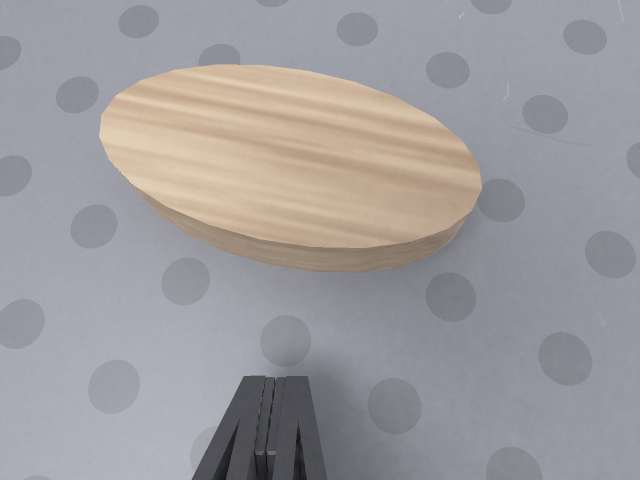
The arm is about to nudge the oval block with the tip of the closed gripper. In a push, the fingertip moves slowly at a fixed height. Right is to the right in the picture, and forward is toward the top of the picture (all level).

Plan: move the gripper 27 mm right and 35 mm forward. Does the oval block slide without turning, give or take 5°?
No.
